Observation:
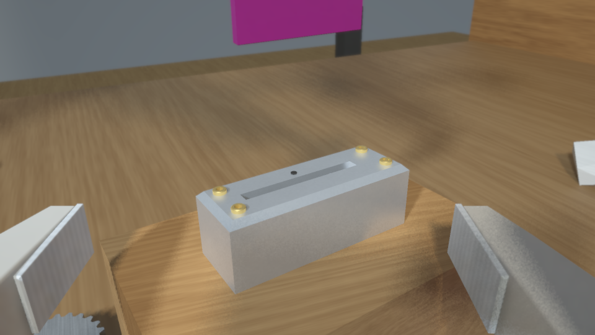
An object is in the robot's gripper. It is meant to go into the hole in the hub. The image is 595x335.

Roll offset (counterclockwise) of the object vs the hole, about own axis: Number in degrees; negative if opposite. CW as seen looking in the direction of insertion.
-4
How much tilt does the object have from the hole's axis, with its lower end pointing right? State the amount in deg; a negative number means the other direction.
-1
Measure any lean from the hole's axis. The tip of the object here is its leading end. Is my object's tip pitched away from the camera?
Yes.
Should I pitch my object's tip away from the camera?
No.
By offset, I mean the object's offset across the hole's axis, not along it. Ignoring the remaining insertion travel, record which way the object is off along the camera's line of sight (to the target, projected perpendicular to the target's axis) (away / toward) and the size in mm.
Away, 8 mm
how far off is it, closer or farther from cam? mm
farther, 8 mm
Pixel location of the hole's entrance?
(301, 178)
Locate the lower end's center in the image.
(300, 36)
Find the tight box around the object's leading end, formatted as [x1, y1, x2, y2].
[233, 27, 360, 45]
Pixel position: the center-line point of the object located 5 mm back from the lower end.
(300, 17)
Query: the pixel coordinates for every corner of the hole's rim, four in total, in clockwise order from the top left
(240, 194), (349, 161), (356, 165), (246, 199)
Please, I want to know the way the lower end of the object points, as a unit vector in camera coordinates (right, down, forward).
[0.00, 0.88, 0.48]
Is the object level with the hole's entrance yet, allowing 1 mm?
No
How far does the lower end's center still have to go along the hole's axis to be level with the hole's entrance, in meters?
0.041 m
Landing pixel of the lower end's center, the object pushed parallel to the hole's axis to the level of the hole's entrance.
(302, 167)
